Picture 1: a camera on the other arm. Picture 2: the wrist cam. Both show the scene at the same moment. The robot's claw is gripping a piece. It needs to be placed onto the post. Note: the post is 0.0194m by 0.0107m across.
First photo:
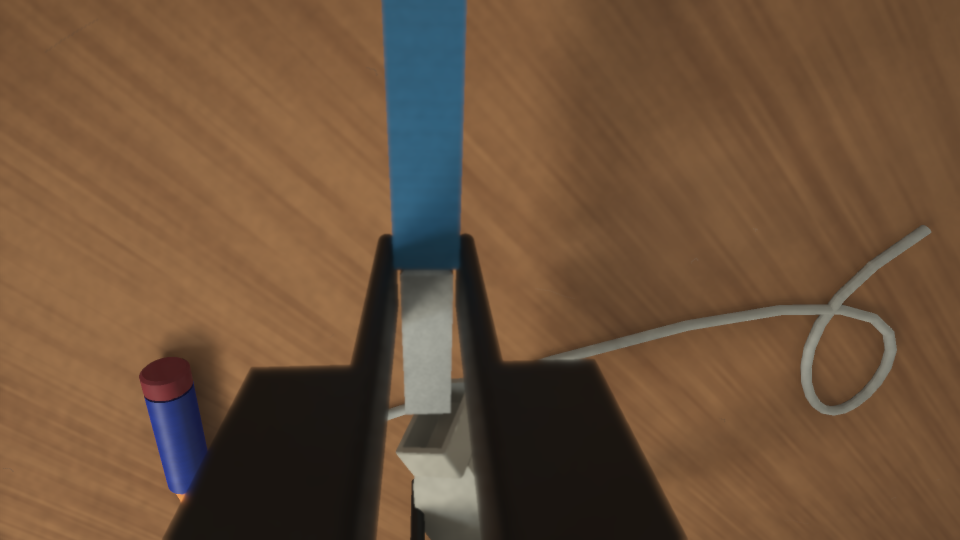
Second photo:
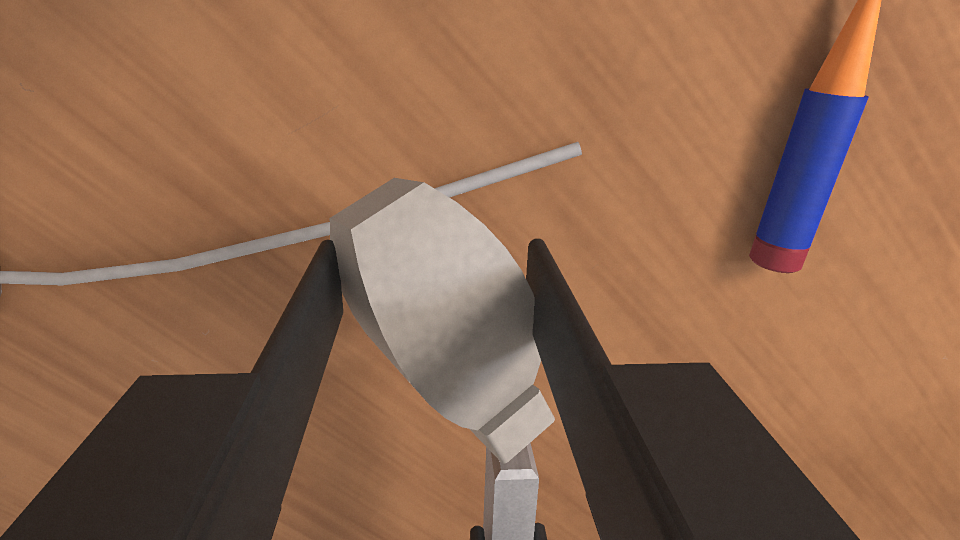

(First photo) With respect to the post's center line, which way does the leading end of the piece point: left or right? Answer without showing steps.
Left
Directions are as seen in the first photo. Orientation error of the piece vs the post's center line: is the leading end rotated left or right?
Left
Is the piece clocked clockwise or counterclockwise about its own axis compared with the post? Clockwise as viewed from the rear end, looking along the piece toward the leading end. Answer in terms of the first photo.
Counterclockwise
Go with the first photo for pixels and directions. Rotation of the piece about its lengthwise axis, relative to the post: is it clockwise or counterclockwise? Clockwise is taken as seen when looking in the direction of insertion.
Counterclockwise
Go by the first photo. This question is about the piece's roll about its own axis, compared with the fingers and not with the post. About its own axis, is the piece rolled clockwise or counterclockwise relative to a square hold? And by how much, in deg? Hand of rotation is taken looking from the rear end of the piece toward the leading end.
Counterclockwise, 26 deg
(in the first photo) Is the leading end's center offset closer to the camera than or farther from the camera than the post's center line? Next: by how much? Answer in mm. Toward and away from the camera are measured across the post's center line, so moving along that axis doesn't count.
Farther, 0.1 mm
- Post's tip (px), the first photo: (427, 389)
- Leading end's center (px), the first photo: (437, 413)
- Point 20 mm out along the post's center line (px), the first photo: (428, 443)
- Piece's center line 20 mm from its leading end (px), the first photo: (469, 459)
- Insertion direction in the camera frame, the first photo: [0.04, -0.86, -0.50]
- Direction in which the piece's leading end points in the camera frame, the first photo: [-0.42, -0.78, -0.47]
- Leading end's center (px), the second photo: (503, 418)
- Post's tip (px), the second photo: (511, 445)
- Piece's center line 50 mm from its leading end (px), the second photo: (406, 254)
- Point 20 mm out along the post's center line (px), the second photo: (516, 380)
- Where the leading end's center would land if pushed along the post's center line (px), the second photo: (502, 445)
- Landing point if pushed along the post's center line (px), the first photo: (437, 389)
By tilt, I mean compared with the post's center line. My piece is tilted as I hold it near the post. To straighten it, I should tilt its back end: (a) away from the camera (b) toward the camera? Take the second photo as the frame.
a
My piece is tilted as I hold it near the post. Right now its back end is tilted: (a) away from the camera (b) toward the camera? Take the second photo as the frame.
b
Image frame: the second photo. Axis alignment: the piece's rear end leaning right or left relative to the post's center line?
Left
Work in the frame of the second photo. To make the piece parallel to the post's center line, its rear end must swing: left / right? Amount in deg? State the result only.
Right, 26 deg
